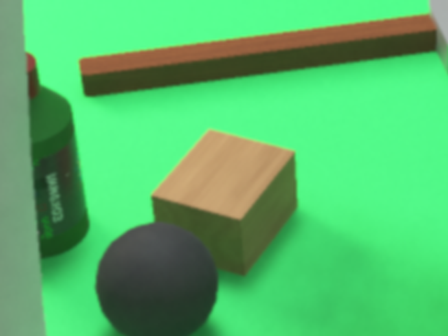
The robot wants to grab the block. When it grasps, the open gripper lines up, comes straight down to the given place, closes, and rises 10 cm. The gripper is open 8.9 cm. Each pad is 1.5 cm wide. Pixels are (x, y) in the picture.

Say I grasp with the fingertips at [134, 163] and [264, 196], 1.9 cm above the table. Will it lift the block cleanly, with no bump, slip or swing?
No.
